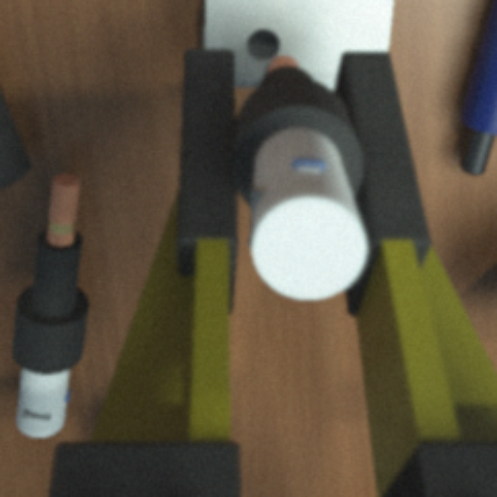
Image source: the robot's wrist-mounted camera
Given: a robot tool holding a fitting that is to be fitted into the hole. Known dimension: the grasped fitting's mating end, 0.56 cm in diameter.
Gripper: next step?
Tilt the fitting's tail end 2 deg farther from the camera, pivoting on its tip. Shift the fitting 2.8 mm left and 4.1 mm closer to the camera. Then push it straight in.
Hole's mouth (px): [263, 45]
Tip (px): [284, 70]
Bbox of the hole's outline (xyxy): [246, 29, 280, 61]
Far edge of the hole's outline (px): [266, 60]
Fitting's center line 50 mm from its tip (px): [301, 192]
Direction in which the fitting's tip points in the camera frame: [0.04, -0.26, 0.97]
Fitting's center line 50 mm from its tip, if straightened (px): [316, 207]
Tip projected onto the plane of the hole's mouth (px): [282, 63]
